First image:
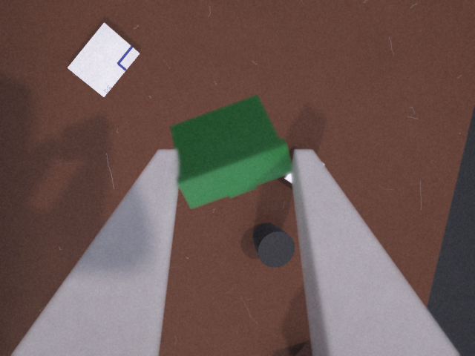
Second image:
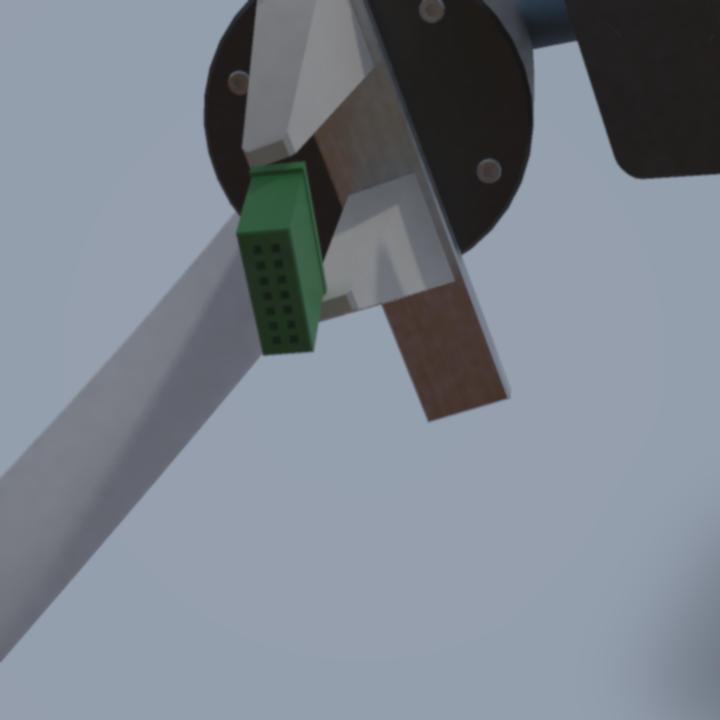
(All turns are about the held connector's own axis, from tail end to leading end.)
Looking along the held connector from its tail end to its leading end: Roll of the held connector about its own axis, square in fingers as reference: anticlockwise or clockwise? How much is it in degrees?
anticlockwise, 15°
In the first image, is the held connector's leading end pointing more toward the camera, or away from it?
away
